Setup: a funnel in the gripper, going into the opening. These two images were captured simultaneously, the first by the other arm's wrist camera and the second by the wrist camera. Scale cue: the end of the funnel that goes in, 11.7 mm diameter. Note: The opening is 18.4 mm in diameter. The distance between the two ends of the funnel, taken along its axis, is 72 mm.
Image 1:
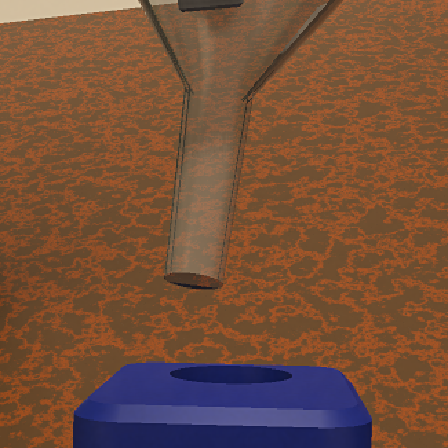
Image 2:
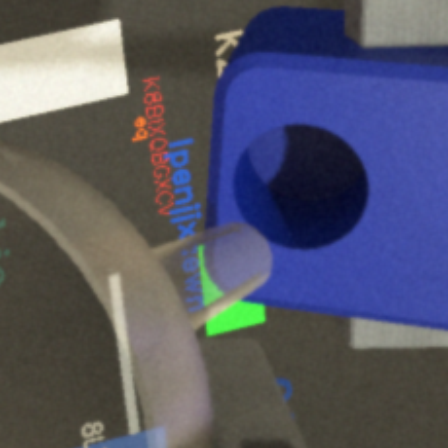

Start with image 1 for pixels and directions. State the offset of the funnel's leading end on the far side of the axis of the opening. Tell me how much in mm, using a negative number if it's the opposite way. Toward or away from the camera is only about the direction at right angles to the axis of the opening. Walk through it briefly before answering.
Image 1: leading end at (193, 281), opening at (231, 374)
Image 2: leading end at (238, 256), opening at (299, 187)
Let g be the gap along the axis, d the offset away from image 1's camera, and s the offset to the right in image 1
s ≈ -6.0 mm
In image 1 it looks 14.4 mm out along the axis: 0.99 g + 0.15 d = 14.4
In image 2 it looks -6.2 mm across the axis (right is positive): -0.99 d - 0.14 s = -6.2
Solving: g = 13.5 mm, d = 7.1 mm
=> 7.1
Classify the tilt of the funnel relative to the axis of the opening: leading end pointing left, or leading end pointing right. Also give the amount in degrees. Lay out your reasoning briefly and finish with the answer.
Leading end at (193, 281)
30 mm back along its center line: (216, 109)
If it were straight, that would be at (196, 90)
The difference has a component of 19.9 px right
At about 6.18 px/mm, that's 19.9 / 6.18 = 3.2 mm
Its rear end leans asin(3.2 / 30) = 6° that way, so its leading end points left
=> 6 degrees left
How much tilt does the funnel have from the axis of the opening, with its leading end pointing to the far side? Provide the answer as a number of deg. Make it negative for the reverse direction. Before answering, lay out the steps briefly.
If it were straight, the funnel would be seen about 87° from end-on
It's seen about 105° from end-on
Its rear end leans 105 - 87 = 18° to the far side, so its leading end points to the near side
=> -18
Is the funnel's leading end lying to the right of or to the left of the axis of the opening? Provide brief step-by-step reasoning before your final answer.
Leading end at (193, 281), opening at (231, 374)
Gap along the axis ≈ 13.5 mm
Pushed straight in, it lands at (192, 366)
Its miss has a component of 38.9 px left
Scale that way ≈ 6.5 px/mm
Offset = 38.9 / 6.5 = 6.0 mm
=> Left
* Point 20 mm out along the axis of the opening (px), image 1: (233, 241)
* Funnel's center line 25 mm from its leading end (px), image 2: (153, 298)
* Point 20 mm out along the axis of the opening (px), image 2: (291, 233)
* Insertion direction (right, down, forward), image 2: [0.31, -0.20, 0.93]
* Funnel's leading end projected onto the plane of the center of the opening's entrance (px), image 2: (247, 224)
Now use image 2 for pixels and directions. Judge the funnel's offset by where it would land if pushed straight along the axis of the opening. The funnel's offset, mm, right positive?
-5.8 mm
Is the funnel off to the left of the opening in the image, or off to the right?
It's off to the left.
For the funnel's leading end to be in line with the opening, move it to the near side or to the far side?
Near side
